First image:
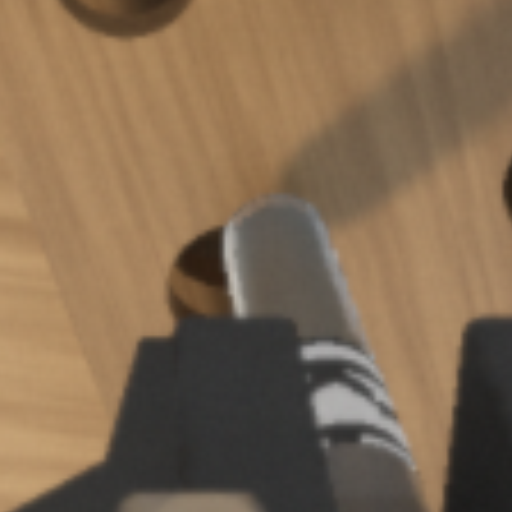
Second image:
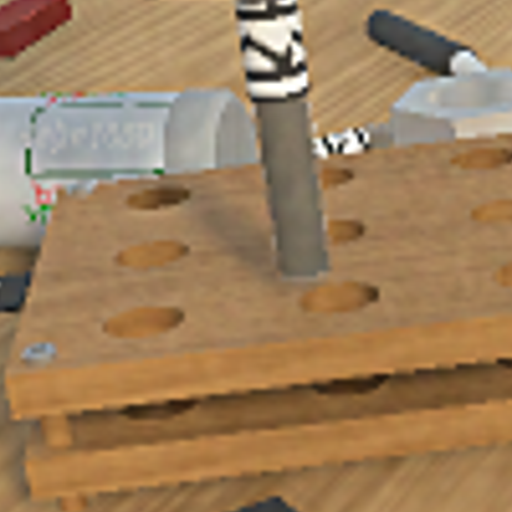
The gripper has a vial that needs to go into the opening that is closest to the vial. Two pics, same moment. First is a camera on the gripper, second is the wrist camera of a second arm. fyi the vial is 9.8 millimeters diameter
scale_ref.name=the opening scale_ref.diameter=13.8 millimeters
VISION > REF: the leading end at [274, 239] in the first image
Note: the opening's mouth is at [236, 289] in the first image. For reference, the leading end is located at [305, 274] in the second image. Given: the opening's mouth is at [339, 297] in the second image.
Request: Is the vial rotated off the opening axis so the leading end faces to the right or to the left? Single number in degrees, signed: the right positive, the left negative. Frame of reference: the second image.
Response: +1

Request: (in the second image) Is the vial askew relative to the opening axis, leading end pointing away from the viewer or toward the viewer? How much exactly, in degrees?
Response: 1° toward

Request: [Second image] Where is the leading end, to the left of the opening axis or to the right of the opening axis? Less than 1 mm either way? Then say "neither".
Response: Left

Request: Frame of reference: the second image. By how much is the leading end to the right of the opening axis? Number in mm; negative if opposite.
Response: -5.2

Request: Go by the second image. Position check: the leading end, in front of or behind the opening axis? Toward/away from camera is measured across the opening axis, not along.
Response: Behind

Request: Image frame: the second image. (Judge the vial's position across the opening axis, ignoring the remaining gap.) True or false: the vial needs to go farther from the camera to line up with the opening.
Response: False
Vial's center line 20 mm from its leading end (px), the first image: [301, 333]
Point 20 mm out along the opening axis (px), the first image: [254, 389]
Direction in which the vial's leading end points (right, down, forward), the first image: [-0.02, -0.43, 0.90]
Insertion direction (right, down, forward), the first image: [-0.01, -0.44, 0.90]
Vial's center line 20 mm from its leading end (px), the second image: [288, 159]
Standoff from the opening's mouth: 3.1 mm
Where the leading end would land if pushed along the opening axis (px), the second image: [307, 290]
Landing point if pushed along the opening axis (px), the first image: [271, 226]

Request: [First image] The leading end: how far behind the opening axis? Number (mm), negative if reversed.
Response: -5.7
